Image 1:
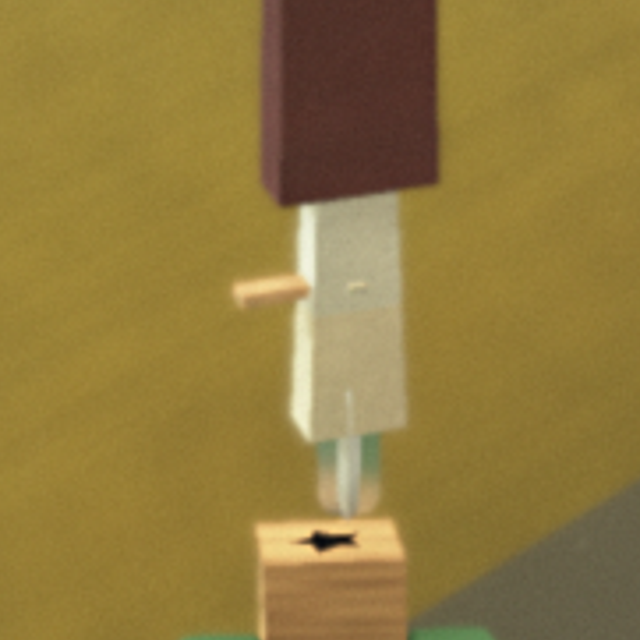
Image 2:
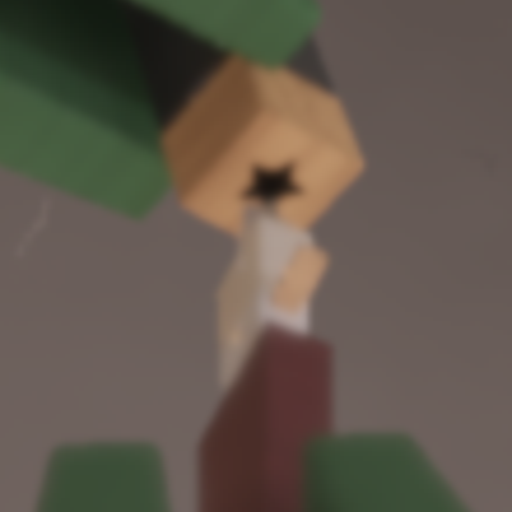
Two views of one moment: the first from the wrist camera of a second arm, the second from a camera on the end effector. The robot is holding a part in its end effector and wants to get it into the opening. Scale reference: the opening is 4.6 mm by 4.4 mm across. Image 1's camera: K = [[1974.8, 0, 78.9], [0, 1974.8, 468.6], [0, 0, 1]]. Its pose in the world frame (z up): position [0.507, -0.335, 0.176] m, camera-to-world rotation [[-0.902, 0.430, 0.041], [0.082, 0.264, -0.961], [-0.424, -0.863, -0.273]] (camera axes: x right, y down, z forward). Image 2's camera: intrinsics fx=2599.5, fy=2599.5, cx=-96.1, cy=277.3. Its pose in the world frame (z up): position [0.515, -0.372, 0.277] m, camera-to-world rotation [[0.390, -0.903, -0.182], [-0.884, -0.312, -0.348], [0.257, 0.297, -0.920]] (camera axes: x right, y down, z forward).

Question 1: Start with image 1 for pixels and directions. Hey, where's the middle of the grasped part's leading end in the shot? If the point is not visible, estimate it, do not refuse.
(348, 510)
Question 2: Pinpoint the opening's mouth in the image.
(329, 540)
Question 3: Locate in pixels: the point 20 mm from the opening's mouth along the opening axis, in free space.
(323, 209)
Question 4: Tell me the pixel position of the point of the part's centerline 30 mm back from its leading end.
(348, 23)
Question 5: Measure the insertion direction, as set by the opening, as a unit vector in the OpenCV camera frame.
[0.05, 0.96, 0.27]
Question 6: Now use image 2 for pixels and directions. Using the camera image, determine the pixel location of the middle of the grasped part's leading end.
(264, 216)
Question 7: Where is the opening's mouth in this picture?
(272, 186)
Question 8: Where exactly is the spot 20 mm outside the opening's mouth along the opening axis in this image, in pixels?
(343, 396)
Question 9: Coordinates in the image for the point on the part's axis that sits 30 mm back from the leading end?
(263, 486)
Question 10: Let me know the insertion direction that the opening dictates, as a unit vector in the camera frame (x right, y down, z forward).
[-0.09, -0.62, 0.78]
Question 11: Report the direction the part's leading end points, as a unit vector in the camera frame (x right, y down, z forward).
[0.12, -0.48, 0.87]
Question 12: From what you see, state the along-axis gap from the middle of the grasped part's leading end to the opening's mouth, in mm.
1.9 mm
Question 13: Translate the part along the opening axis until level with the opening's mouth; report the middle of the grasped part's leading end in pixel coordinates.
(258, 198)
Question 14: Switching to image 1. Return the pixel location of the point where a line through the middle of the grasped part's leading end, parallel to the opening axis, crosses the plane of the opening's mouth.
(349, 540)
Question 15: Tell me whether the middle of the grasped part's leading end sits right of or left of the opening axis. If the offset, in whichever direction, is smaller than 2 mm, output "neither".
neither
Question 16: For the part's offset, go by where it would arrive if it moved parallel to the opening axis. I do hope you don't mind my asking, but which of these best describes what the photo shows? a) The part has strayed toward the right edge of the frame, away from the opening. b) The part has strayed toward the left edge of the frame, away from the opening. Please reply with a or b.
a
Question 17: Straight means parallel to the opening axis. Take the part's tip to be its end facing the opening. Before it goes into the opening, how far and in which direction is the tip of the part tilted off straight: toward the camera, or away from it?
15.2° away from the camera
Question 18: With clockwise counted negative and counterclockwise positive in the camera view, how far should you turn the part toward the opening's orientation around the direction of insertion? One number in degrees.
-13.2°
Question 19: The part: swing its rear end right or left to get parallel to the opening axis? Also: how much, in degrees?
Left, 0.6°
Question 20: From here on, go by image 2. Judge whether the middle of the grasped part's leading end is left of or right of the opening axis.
Left
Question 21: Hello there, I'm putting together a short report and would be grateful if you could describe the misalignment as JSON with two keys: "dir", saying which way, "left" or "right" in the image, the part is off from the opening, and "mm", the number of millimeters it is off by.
{"dir": "left", "mm": 1.0}
